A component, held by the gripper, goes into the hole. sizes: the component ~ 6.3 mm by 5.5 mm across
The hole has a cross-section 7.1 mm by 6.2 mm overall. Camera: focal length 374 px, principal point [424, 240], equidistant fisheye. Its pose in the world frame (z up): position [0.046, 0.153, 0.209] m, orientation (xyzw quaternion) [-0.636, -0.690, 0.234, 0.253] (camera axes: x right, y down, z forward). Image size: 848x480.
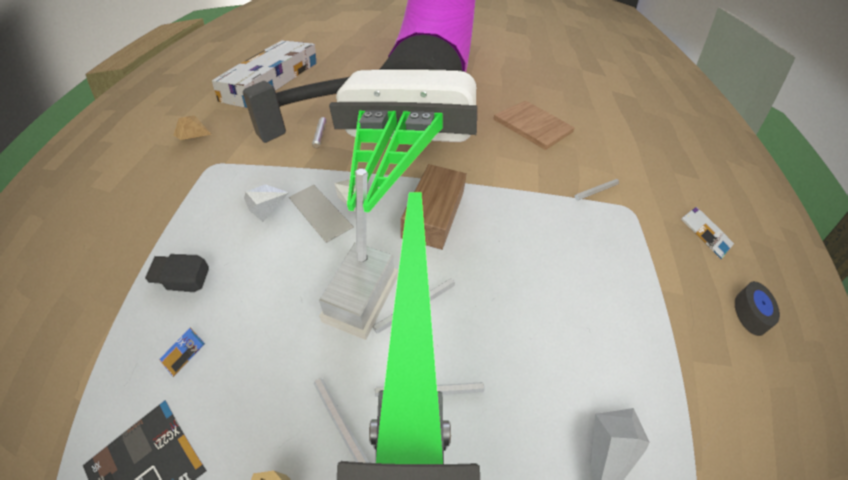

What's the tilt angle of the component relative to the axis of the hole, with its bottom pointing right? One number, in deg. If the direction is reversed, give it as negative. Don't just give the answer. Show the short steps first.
Bottom at [361, 258]
50 mm back along its center line: [361, 190]
If it were straight, that would be at [354, 199]
The difference has a component of 7.8 px right
At about 1.92 px/mm, that's 7.8 / 1.92 = 4.1 mm
Its tail end leans asin(4.1 / 50) = 5° that way, so its bottom points left
Final answer: -5
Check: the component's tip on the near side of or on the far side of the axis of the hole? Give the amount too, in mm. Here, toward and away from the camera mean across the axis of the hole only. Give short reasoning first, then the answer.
Bottom at [361, 258], hole at [362, 257]
Gap along the axis ≈ 0.6 mm
Pushed straight in, it lands at [361, 259]
Its miss has a component of 1.4 px to the near side
Scale that way ≈ 1.29 px/mm
Offset = 1.4 / 1.29 = 1.1 mm
Final answer: near side, 1.1 mm
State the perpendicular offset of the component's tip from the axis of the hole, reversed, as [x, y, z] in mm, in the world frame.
[-1.3, 0.4, 0.0]
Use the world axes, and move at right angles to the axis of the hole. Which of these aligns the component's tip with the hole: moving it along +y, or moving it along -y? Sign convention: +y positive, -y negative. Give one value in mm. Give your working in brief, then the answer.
Move right ≈ 0.8 mm, along [-0.26, 0.96, 0.00]
Move to the far side ≈ 1.1 mm, along [-0.96, -0.26, 0.00]
y: 0.8 × 0.96 + 1.1 × -0.26 = 0.5 mm
Final answer: +0.5
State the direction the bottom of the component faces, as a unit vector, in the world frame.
[0.15, -0.04, -0.99]
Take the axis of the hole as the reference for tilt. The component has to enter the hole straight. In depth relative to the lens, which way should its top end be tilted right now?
Toward the lens
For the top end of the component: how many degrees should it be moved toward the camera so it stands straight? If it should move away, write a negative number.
+8°
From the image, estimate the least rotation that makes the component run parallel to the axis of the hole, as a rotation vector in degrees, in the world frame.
[2, 9, 0]
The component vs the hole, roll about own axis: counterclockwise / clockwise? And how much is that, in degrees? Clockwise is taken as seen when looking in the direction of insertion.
Can't tell exactly from this view: somewhere between 3° counterclockwise and 32° counterclockwise. I'd look again from closer, or from another side.
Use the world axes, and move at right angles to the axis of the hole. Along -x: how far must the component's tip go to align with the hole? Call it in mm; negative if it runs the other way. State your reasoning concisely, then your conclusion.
Move right ≈ 0.8 mm, along [-0.26, 0.96, 0.00]
Move to the far side ≈ 1.1 mm, along [-0.96, -0.26, 0.00]
x: 0.8 × -0.26 + 1.1 × -0.96 = -1.3 mm
Final answer: +1.3
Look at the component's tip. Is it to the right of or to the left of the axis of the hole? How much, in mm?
left, 0.8 mm
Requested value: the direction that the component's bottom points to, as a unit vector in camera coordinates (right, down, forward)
[-0.10, 0.75, 0.65]
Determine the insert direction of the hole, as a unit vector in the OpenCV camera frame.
[-0.05, 0.65, 0.76]
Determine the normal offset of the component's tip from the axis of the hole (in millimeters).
1.4 mm
